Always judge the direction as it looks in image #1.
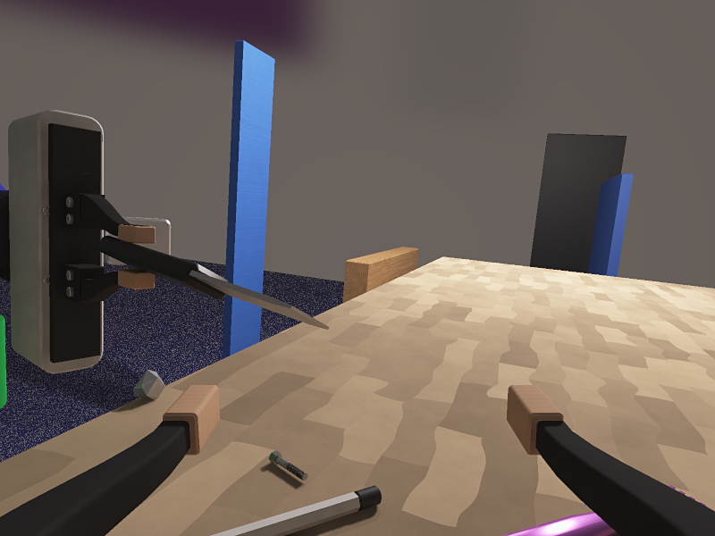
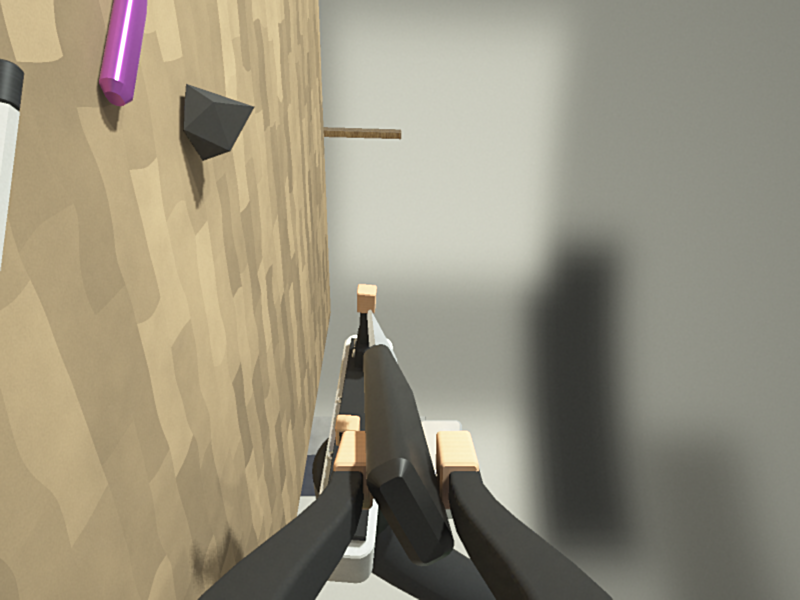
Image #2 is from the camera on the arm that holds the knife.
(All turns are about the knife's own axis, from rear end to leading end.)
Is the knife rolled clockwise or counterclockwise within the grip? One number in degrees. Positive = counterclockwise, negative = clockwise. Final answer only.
-27
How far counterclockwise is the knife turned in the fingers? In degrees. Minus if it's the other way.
-27
